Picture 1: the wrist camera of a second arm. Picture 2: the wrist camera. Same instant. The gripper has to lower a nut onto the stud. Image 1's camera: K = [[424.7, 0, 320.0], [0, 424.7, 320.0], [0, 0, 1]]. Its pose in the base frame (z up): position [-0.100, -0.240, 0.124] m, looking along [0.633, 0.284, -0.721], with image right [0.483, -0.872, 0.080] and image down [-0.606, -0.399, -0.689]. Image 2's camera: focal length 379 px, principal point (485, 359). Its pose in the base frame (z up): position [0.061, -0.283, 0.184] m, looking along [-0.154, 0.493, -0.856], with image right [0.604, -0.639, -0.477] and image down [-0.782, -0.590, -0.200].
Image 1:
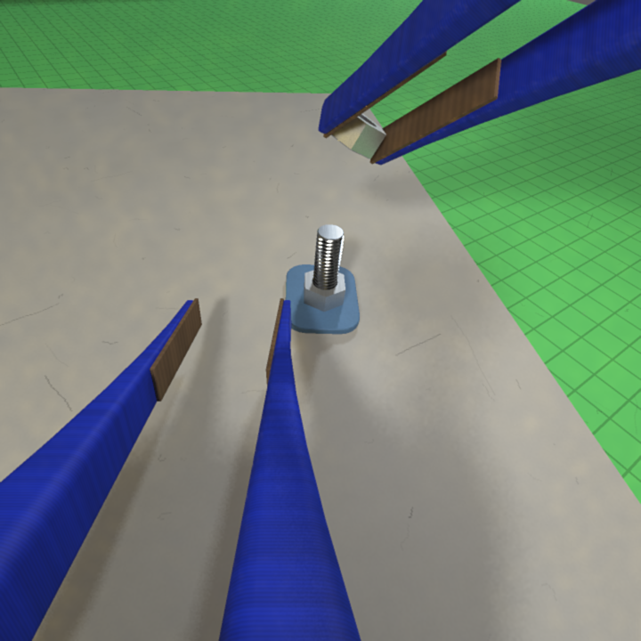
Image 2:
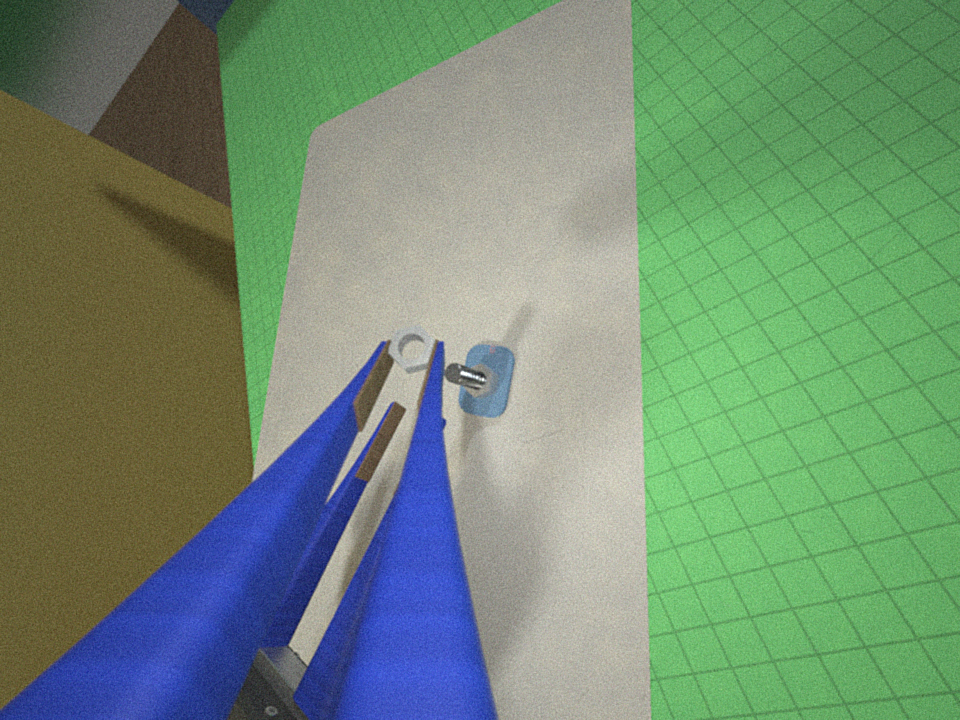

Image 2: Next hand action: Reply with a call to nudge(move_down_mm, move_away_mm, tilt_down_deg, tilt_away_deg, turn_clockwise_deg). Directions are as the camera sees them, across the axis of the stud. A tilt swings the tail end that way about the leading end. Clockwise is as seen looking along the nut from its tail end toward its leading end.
nudge(3.3, 1.8, 12, 26, 0)
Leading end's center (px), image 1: (347, 142)
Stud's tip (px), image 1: (330, 231)
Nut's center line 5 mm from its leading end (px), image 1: (356, 127)
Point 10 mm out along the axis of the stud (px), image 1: (333, 207)
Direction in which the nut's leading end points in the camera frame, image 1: [-0.52, 0.70, 0.49]
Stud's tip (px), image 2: (452, 372)
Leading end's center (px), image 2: (415, 352)
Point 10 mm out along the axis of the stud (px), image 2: (440, 368)
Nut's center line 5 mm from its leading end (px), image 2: (413, 349)
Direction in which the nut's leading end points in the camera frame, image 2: [0.00, 0.28, 0.96]
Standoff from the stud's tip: 32 mm
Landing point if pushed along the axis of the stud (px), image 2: (457, 367)
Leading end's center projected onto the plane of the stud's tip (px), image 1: (336, 227)
